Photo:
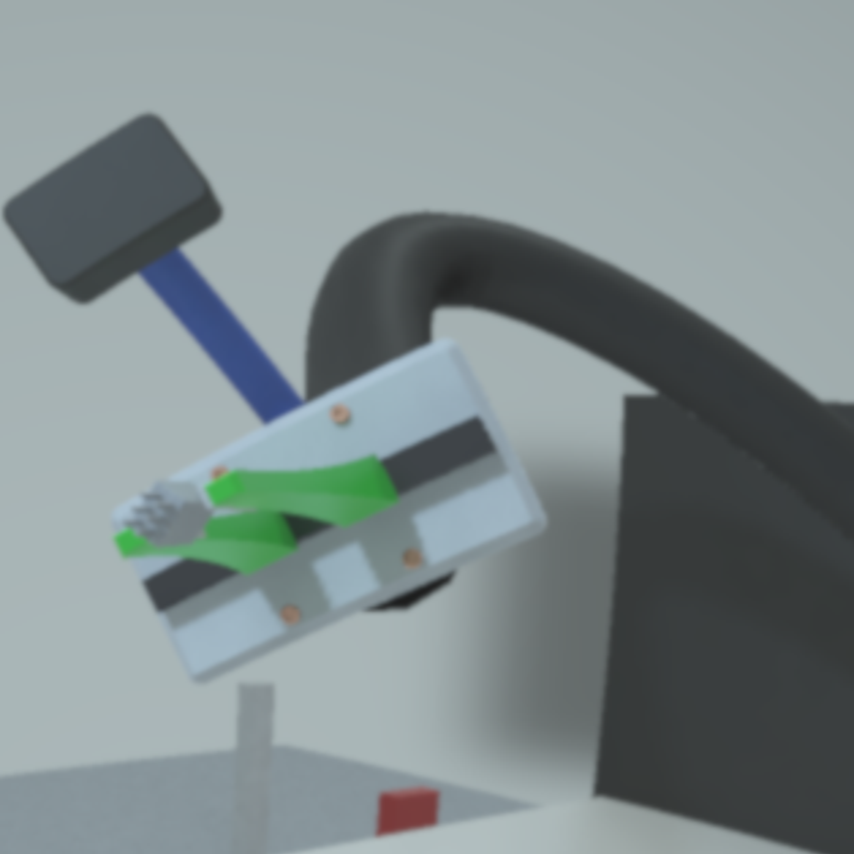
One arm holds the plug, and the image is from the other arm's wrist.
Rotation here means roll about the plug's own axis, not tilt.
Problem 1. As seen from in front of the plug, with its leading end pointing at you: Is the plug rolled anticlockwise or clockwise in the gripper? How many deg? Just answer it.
27.6 degrees anticlockwise
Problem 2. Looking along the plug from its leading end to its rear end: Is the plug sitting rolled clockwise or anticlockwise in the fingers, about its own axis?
anticlockwise
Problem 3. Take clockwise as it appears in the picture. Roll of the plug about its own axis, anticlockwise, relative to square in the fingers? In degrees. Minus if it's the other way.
27.6
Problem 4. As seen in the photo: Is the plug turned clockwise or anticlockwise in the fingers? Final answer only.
anticlockwise
